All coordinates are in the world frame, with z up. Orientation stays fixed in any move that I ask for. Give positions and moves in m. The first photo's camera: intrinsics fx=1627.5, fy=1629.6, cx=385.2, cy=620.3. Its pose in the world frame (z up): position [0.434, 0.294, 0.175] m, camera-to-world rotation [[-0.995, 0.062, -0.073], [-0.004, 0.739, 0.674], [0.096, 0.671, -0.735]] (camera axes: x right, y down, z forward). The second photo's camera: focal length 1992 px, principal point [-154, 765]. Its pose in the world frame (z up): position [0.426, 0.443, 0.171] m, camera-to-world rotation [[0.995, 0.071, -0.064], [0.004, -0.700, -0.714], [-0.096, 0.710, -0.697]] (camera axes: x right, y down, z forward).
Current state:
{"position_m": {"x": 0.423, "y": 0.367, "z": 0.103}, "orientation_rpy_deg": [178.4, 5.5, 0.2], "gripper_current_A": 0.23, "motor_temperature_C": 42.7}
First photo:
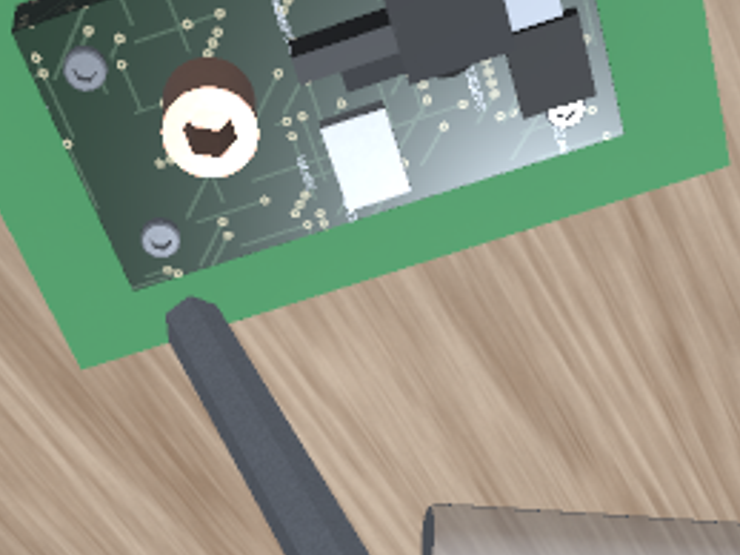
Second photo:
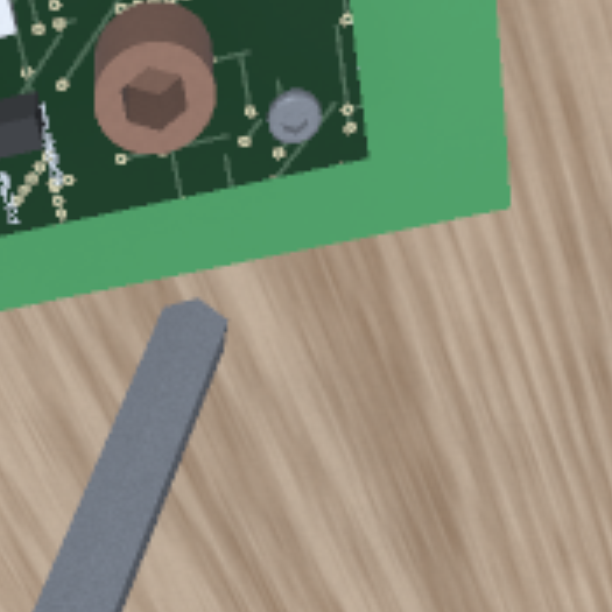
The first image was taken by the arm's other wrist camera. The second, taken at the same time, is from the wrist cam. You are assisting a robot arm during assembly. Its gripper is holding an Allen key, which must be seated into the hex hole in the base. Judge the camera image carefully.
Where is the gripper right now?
{"x": 0.423, "y": 0.367, "z": 0.103}
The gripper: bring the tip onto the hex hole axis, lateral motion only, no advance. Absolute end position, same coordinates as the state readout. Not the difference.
{"x": 0.421, "y": 0.366, "z": 0.103}
